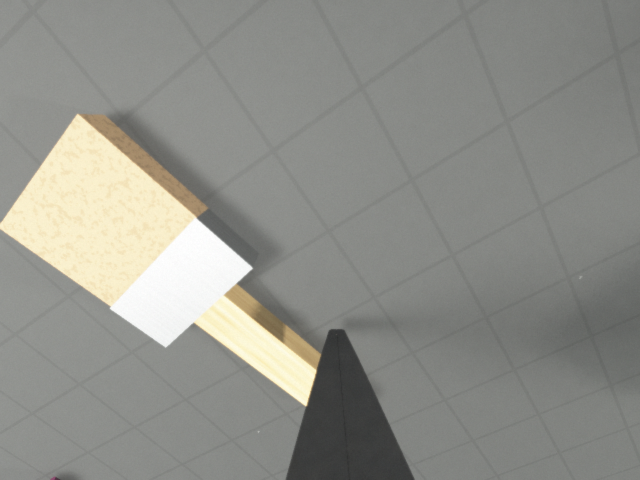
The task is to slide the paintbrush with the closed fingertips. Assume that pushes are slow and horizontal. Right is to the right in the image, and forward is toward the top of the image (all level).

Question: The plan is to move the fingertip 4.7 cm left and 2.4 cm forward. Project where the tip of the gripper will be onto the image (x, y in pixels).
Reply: (218, 285)

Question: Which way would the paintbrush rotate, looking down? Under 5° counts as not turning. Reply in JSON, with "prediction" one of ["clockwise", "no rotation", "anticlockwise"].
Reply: {"prediction": "no rotation"}

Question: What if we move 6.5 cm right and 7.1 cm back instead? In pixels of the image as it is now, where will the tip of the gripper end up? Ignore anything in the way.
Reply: (458, 445)

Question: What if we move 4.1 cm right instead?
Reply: (432, 334)
